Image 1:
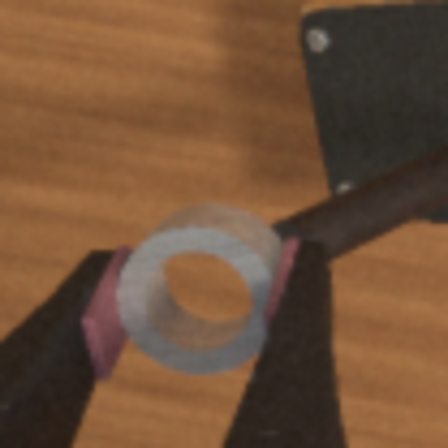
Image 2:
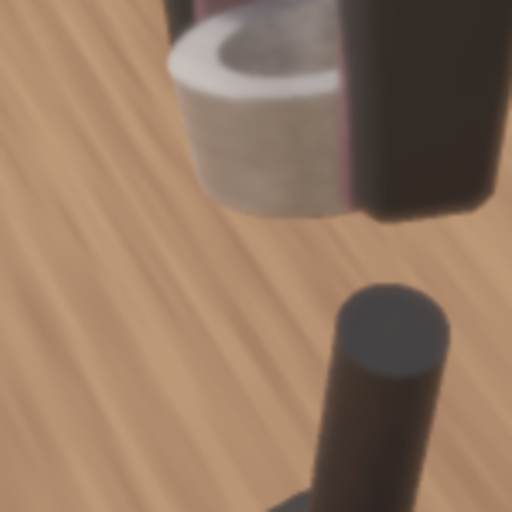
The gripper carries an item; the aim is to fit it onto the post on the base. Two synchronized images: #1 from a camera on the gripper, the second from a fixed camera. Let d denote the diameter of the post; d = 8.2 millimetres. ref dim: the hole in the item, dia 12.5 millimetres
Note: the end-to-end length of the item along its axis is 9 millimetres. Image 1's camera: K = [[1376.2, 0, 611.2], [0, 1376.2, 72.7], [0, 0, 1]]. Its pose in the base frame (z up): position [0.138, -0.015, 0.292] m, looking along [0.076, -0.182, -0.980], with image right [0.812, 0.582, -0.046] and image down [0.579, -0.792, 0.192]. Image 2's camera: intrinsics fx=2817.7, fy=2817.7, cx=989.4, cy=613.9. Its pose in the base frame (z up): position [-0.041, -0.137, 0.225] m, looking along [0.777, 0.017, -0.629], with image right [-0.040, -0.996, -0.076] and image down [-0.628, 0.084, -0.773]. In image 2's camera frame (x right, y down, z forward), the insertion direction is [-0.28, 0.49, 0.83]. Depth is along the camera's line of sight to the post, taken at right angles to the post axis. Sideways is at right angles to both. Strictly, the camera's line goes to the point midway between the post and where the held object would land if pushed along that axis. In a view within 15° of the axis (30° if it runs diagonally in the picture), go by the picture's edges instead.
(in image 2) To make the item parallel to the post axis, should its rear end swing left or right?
right
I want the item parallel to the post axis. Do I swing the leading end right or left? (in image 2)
left
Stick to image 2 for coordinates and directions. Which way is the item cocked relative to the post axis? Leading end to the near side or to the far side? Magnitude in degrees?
near side, 26°
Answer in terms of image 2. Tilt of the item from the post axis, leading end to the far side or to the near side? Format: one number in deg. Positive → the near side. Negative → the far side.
26
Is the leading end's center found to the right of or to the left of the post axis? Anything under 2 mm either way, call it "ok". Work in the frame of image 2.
left
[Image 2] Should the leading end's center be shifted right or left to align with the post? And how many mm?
right, 5.4 mm
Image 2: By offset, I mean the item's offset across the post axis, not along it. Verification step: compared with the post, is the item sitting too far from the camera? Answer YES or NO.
YES
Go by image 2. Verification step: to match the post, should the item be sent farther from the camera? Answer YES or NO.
NO
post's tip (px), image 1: (288, 249)
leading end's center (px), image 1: (216, 273)
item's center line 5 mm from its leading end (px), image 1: (205, 290)
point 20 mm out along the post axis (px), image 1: (173, 305)
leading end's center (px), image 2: (339, 158)
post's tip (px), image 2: (393, 329)
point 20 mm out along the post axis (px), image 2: (425, 155)
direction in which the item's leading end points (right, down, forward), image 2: [0.08, 0.83, 0.56]
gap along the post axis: 16.5 mm
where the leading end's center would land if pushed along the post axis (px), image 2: (319, 302)
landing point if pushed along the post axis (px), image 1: (309, 229)
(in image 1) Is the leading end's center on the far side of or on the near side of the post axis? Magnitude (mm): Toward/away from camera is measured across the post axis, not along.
near side, 5.4 mm
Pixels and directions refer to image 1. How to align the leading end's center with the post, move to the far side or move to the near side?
far side
